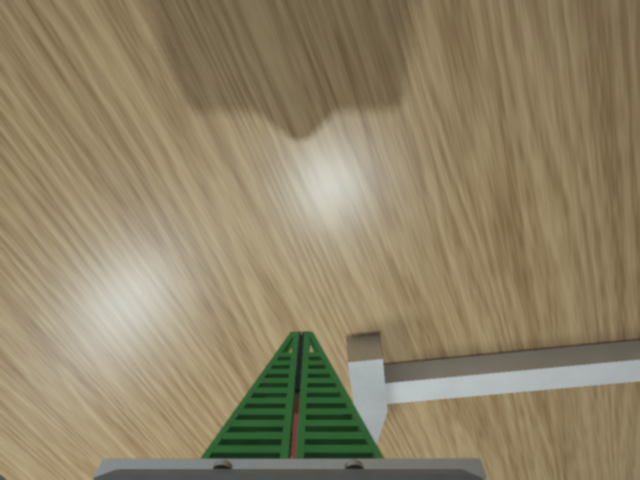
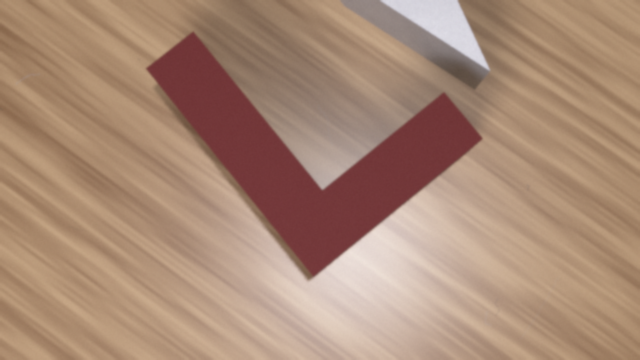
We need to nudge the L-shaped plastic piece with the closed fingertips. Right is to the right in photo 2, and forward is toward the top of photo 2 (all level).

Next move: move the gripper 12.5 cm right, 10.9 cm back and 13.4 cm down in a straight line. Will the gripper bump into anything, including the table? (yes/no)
yes
